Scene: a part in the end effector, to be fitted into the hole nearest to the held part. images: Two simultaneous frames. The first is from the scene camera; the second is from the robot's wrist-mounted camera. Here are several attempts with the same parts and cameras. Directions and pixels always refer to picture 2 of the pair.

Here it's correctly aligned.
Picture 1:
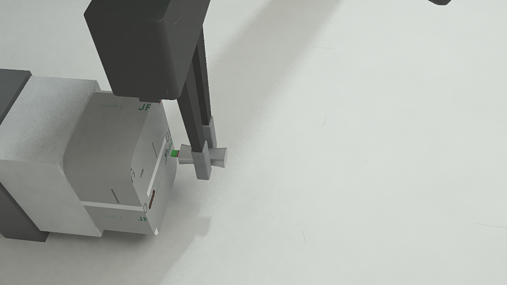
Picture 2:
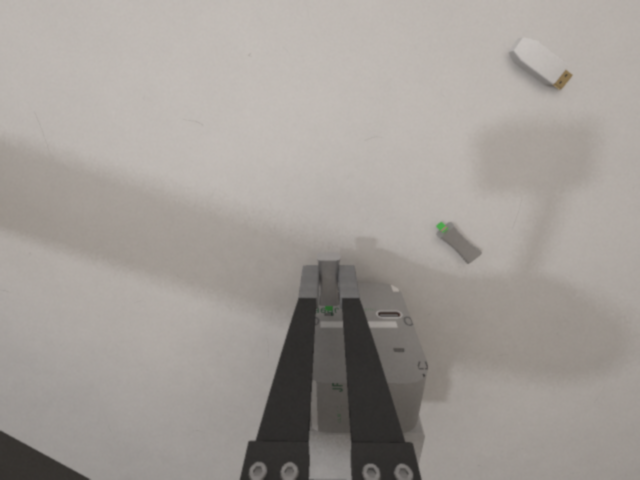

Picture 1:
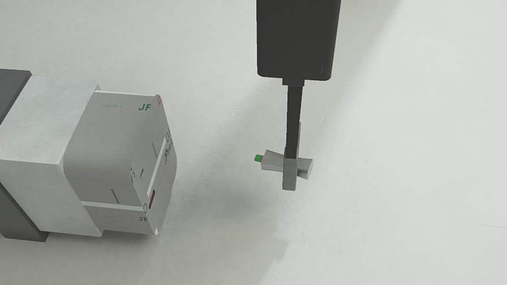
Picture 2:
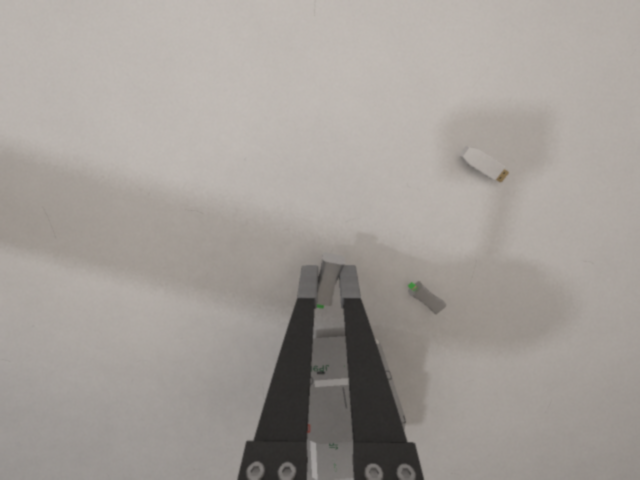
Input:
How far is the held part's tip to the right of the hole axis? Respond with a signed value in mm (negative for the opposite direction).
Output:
0
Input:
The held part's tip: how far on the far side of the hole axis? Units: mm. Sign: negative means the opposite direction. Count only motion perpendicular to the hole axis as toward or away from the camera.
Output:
-3
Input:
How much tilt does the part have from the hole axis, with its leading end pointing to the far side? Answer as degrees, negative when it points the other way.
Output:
5
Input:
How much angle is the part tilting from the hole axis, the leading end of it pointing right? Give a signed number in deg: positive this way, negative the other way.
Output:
-13
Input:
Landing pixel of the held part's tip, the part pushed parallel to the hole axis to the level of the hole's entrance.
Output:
(321, 376)
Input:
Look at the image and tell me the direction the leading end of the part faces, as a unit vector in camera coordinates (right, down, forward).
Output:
[-0.21, 0.84, 0.50]
